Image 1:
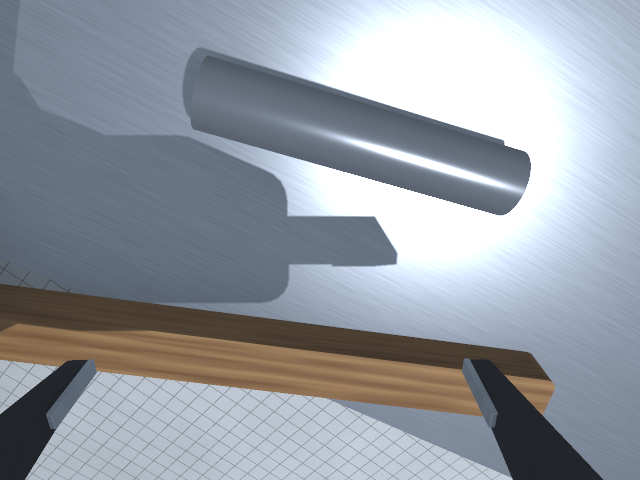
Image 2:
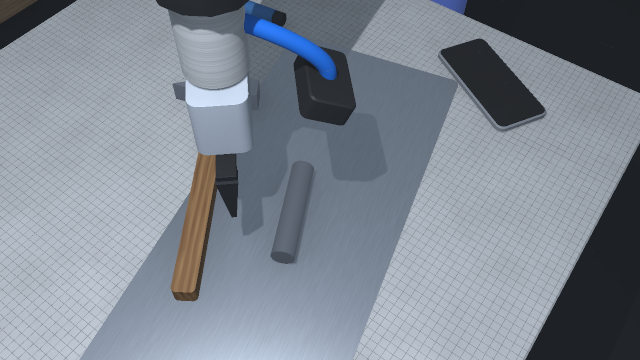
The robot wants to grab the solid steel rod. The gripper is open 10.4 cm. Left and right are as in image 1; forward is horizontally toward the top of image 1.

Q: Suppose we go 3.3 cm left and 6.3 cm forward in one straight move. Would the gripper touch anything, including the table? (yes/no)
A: no
